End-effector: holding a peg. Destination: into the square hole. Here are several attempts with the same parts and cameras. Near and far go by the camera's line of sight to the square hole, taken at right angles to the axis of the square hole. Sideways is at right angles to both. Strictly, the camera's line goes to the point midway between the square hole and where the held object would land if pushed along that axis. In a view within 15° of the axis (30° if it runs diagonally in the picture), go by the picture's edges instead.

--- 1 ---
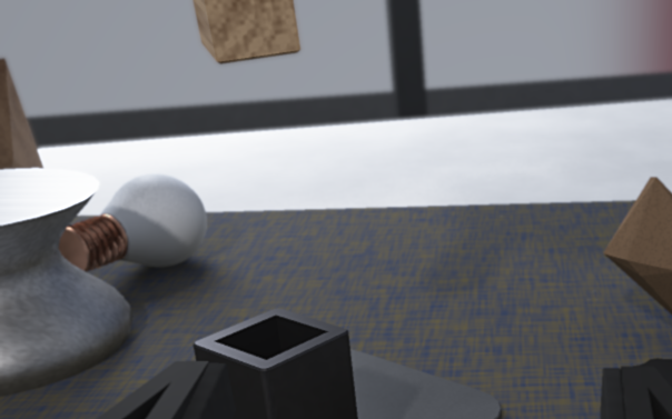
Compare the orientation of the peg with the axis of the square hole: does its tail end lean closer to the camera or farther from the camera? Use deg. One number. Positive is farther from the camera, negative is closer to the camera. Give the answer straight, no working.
-7
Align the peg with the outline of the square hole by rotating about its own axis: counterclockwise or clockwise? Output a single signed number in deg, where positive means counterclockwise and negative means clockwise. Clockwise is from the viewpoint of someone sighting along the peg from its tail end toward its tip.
28
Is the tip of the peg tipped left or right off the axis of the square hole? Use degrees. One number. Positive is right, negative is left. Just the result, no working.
2
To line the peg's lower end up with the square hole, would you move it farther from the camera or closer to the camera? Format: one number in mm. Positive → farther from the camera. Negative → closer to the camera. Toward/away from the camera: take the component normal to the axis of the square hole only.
-3.5
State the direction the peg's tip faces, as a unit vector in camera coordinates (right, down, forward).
[0.03, 0.85, 0.52]

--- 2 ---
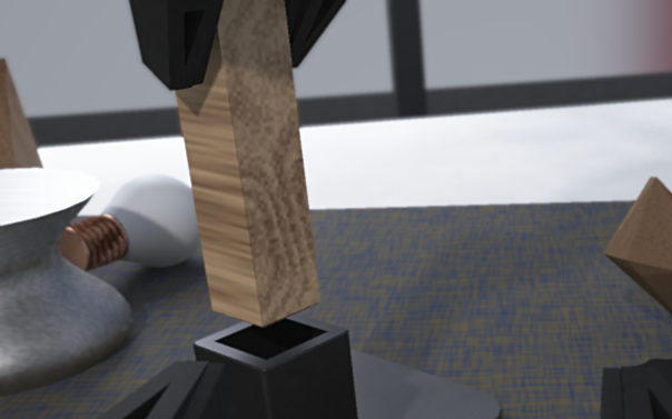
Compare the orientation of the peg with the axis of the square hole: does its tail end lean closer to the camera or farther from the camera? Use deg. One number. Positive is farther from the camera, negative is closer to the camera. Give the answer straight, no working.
0
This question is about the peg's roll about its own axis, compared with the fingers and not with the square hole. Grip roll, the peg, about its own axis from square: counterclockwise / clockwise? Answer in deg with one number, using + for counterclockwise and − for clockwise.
0
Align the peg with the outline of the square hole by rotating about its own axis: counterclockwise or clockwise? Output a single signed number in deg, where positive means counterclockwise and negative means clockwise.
0
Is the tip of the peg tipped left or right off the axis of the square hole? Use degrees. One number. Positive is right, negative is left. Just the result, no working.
0
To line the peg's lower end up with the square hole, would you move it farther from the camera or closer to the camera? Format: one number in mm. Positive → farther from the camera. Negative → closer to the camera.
0.0
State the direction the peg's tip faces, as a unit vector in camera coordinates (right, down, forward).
[0.02, 0.91, 0.41]

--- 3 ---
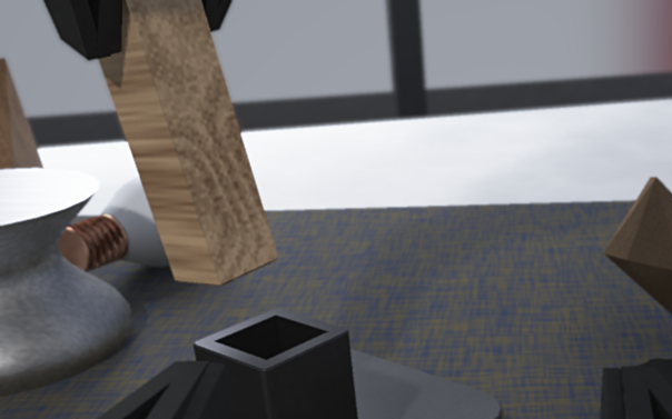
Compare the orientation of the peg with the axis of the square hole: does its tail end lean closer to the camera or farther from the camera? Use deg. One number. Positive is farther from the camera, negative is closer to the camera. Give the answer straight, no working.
4
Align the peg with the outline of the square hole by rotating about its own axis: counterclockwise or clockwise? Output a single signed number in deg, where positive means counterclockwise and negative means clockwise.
0
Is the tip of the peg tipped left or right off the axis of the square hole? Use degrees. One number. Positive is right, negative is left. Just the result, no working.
8
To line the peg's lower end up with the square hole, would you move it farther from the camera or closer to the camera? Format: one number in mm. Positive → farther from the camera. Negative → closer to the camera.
-8.8
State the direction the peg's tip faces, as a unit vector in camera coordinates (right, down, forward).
[0.18, 0.91, 0.39]

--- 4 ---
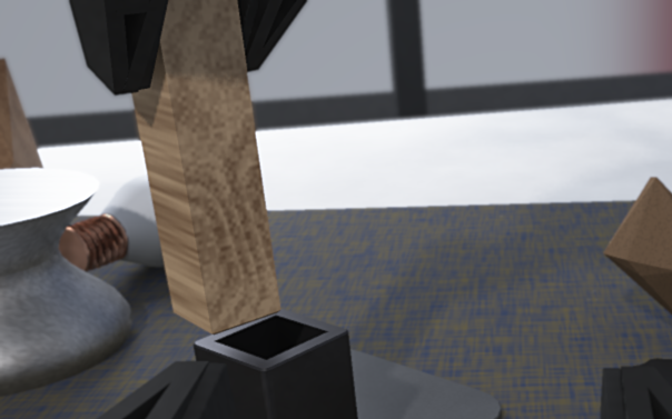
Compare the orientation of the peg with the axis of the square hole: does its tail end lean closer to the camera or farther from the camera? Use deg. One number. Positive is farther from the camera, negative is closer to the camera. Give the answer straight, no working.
-1
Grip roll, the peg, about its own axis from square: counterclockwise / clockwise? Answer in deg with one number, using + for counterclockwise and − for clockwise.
-9
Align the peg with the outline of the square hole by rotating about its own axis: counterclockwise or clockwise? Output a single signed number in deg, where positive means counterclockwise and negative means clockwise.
9
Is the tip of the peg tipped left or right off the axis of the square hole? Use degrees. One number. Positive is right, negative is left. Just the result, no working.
0
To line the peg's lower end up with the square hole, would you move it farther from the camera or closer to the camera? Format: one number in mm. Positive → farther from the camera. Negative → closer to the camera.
0.7
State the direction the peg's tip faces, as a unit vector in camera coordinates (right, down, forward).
[0.02, 0.90, 0.43]

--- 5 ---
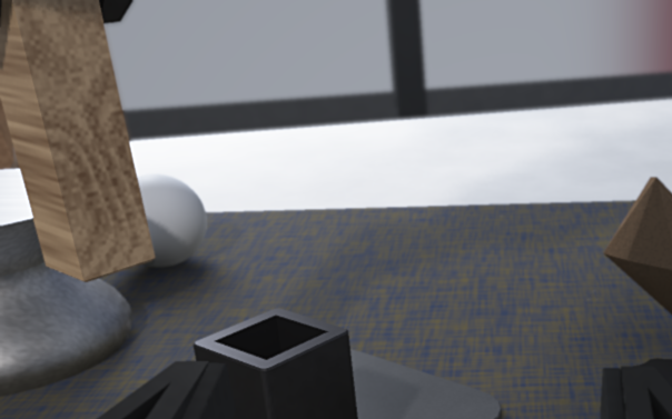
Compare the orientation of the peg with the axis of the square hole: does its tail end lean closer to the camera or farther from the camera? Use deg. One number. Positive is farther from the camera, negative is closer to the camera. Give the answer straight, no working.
0
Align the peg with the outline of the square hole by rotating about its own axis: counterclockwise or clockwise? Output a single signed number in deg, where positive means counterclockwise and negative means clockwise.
4
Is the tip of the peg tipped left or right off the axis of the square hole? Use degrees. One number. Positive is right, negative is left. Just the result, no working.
1
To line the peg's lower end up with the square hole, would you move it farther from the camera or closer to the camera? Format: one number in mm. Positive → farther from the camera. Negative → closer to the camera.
-14.6
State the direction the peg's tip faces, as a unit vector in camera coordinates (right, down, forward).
[0.04, 0.91, 0.42]

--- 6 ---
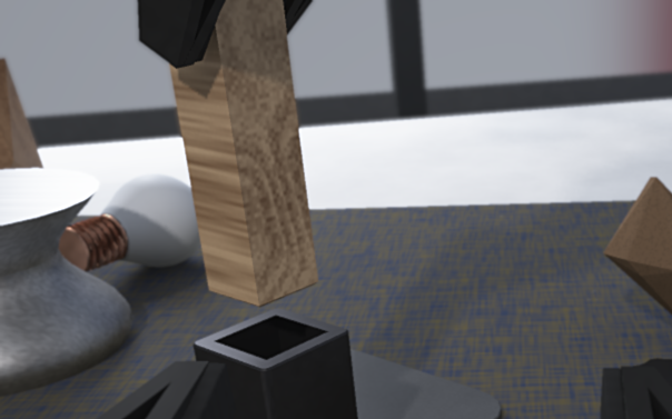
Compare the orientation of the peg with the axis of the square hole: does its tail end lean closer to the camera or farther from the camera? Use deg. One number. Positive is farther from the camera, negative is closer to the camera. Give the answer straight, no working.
0
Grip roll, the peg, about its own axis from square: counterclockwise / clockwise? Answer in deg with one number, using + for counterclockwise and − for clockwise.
-16
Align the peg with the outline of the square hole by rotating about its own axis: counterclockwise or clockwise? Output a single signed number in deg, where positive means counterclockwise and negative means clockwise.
0
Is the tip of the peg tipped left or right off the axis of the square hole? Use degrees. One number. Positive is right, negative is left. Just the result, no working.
0
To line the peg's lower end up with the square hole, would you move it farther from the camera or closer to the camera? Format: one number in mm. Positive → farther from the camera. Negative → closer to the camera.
0.0
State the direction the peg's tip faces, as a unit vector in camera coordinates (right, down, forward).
[0.03, 0.91, 0.41]

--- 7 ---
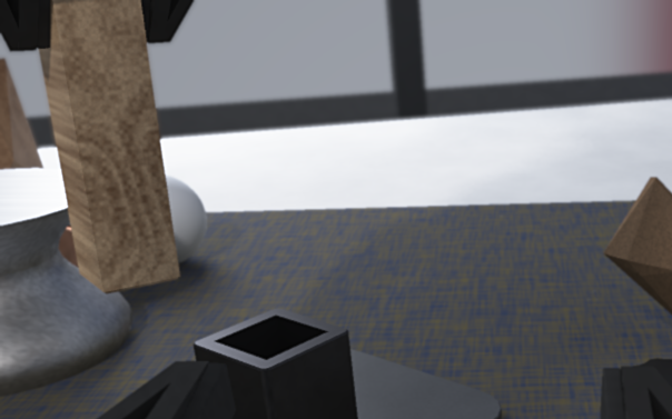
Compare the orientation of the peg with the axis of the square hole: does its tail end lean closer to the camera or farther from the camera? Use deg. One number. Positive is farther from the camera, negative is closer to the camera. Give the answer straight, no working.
2
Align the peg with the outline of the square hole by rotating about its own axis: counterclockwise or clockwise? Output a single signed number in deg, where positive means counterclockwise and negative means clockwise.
14
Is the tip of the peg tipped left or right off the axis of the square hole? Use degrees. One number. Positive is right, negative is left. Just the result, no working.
-2
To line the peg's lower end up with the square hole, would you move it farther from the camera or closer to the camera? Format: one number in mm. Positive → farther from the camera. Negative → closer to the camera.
-14.9
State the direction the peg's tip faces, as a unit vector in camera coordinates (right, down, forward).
[0.00, 0.93, 0.37]

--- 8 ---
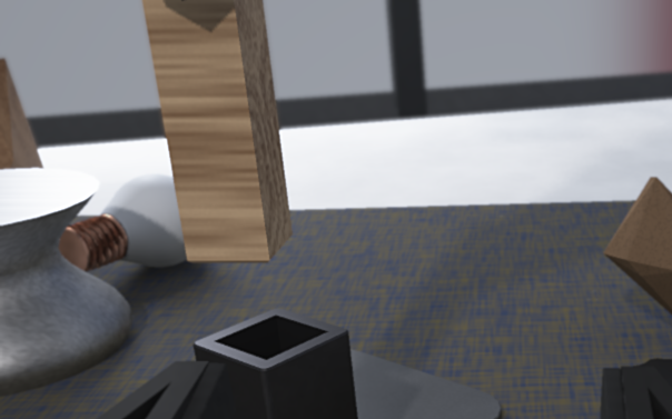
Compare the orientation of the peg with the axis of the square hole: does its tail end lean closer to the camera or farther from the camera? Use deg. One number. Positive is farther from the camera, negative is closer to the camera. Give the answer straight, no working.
0
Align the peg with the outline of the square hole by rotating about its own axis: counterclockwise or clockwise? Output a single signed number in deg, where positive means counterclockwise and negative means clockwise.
-33
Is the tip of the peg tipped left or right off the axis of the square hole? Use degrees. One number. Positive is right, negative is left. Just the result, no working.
0
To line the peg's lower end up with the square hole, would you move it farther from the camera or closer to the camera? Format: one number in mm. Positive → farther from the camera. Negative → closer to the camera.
8.3
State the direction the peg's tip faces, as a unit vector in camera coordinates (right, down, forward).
[0.02, 0.91, 0.41]
